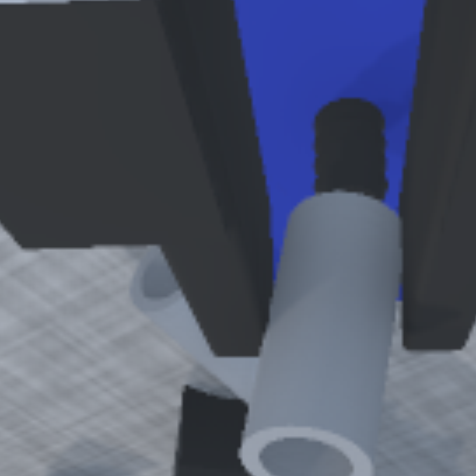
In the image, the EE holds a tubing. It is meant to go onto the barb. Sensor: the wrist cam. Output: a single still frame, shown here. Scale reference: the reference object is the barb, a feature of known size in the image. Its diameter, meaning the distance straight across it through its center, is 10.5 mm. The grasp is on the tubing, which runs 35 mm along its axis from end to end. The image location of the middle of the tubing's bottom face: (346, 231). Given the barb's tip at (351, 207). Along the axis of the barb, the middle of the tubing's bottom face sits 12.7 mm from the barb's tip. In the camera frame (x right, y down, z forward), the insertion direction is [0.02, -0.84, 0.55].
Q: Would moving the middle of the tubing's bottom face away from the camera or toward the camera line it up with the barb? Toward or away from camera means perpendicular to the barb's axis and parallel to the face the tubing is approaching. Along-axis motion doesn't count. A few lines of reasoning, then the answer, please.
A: Leading end at (346, 231), barb at (351, 207)
Gap along the axis ≈ 12.7 mm
Pushed straight on, it lands at (345, 161)
Its miss has a component of 46.2 px toward the camera
Scale that way ≈ 5.19 px/mm
Offset = 46.2 / 5.19 = 8.9 mm
=> Away

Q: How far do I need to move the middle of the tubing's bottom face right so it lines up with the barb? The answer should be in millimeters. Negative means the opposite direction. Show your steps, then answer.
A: Leading end at (346, 231), barb at (351, 207)
Gap along the axis ≈ 12.7 mm
Pushed straight on, it lands at (345, 161)
Its miss has a component of 5.0 px left
Scale that way ≈ 7.31 px/mm
Offset = 5.0 / 7.31 = 0.7 mm
=> 0.7

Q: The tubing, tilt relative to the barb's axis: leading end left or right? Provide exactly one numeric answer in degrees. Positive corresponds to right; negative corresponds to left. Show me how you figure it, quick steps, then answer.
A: Leading end at (346, 231)
30 mm back along its center line: (312, 424)
If it were straight, that would be at (351, 424)
The difference has a component of 38.3 px left
At about 8.56 px/mm, that's 38.3 / 8.56 = 4.5 mm
Its back end leans asin(4.5 / 30) = 9° that way, so its leading end points right
=> 9
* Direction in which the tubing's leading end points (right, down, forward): [0.16, -0.84, 0.52]
